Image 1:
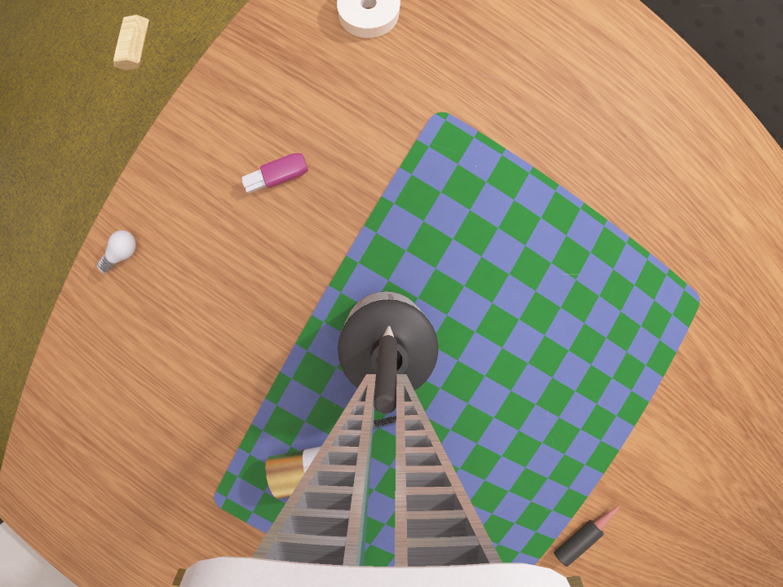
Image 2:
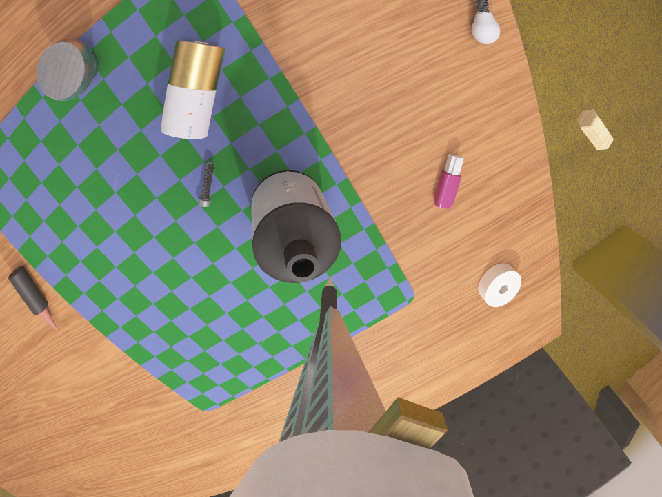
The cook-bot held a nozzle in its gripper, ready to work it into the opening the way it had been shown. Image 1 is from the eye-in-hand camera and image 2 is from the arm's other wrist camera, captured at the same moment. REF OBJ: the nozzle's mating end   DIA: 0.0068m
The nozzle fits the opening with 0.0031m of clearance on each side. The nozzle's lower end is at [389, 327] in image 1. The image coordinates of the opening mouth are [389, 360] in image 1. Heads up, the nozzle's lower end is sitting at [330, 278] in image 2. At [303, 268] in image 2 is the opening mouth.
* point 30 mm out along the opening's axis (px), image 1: [391, 375]
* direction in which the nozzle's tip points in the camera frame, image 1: [0.00, -0.33, 0.94]
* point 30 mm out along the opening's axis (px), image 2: [311, 300]
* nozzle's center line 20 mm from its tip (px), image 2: [329, 294]
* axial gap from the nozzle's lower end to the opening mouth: 2 mm
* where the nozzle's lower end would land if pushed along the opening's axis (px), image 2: [329, 277]
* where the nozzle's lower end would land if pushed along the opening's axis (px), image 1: [388, 326]

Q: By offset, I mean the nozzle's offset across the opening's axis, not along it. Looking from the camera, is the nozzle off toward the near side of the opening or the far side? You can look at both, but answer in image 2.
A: Far side

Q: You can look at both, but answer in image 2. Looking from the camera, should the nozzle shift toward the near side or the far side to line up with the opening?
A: Near side

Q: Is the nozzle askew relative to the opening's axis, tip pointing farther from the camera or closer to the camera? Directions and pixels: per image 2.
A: farther

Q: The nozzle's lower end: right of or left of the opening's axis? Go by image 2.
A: right

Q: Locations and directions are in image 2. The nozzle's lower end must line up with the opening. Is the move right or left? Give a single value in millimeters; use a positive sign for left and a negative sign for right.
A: +13

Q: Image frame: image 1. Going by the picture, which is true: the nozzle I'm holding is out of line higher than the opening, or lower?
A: higher

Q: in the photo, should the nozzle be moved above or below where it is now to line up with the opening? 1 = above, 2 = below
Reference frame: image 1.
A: 2
